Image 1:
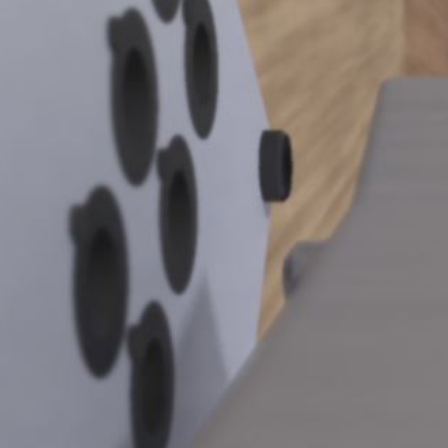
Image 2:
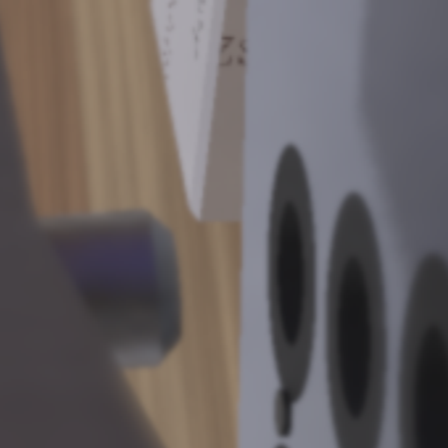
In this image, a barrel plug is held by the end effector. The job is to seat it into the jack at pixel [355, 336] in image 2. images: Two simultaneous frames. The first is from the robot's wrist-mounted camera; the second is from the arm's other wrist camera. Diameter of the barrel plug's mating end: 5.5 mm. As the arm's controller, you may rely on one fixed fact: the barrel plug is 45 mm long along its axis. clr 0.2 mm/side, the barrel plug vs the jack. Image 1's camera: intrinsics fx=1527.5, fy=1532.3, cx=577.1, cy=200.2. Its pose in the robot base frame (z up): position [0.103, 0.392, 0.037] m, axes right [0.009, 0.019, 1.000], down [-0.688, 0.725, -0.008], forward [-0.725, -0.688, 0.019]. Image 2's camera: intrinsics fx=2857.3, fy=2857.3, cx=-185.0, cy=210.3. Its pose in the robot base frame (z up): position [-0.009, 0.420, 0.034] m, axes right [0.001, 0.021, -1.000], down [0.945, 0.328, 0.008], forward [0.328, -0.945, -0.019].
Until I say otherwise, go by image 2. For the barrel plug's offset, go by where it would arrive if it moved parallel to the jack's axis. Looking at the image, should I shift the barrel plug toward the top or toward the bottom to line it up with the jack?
Shift it toward the bottom of the image.

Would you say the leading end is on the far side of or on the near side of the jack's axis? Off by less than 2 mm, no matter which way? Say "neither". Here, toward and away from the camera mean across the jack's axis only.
Near side

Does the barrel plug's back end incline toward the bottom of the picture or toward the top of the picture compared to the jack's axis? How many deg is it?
Down, 4 degrees

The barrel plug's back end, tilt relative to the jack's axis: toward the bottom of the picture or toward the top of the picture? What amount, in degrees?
Down, 4 degrees

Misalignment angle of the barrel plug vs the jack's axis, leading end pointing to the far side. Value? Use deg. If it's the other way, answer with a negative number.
-3

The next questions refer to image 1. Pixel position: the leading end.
[289, 283]

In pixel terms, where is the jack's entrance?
[178, 214]

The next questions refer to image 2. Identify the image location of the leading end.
[174, 285]

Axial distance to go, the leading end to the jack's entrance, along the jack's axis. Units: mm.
7.1 mm

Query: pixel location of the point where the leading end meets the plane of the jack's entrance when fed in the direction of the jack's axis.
[379, 284]

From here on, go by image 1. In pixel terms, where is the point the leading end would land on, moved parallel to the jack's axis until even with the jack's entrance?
[180, 284]

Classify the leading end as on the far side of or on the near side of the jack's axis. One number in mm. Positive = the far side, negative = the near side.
+0.3
